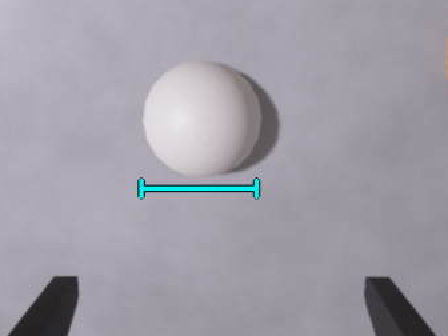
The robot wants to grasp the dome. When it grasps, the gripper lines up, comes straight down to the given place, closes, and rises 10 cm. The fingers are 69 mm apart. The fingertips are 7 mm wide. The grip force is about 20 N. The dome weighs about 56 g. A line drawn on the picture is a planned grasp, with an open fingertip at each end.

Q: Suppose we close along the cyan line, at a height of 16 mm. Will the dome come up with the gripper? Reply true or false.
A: false
